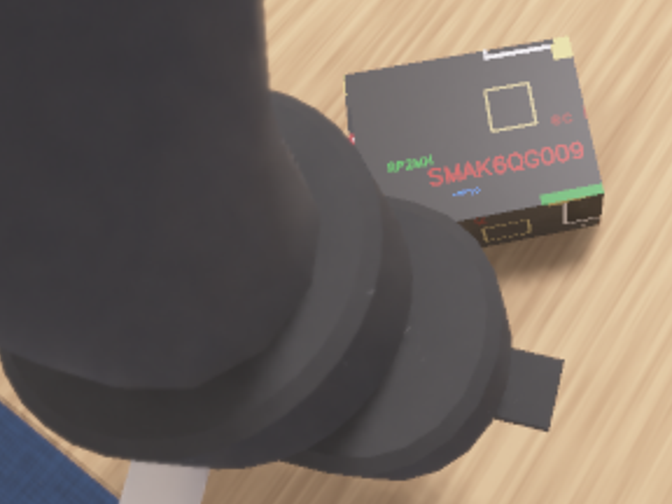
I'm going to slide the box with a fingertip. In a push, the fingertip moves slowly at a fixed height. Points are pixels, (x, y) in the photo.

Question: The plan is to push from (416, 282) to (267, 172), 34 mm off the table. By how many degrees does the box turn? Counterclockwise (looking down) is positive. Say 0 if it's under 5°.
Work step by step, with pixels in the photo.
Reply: In the photo, it goes mostly left.
The center of mass is at (474, 151). Projected to the push's height, it's at (470, 137).
The push's line passes below the center of mass.
Pushing left, below the center of mass, turns it clockwise.
Answer: -22
